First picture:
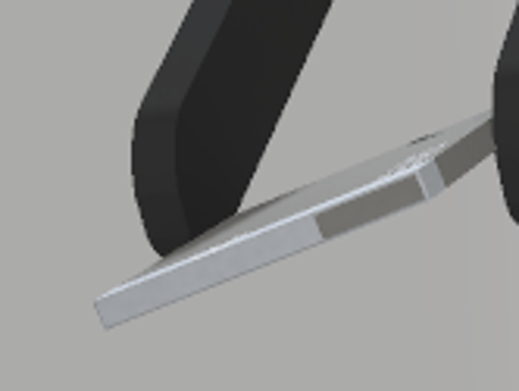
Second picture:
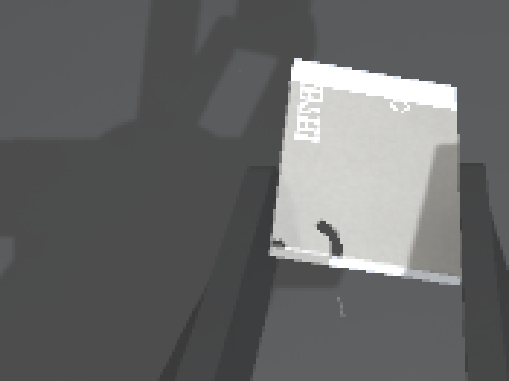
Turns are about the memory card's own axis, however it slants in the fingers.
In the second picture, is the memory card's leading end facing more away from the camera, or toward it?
Away
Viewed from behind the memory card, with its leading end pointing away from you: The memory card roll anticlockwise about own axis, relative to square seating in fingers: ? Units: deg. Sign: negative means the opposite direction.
-16
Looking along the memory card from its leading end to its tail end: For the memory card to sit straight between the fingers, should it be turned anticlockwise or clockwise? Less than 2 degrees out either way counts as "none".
Clockwise
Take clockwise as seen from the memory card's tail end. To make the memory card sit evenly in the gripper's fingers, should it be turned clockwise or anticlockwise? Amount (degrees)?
Anticlockwise, 16 degrees
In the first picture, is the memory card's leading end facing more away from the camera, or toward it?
Toward
